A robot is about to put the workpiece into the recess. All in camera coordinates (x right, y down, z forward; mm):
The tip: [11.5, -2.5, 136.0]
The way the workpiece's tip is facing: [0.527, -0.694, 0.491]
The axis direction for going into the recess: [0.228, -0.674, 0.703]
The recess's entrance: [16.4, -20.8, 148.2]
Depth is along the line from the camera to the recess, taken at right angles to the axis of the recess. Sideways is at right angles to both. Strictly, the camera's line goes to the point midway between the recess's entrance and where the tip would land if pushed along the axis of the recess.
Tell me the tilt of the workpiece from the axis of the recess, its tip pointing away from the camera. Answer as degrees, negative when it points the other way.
-12
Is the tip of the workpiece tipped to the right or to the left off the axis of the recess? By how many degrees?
Right, 17°
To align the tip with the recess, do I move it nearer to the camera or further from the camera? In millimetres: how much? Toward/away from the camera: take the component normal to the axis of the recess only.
Nearer, 4.7 mm
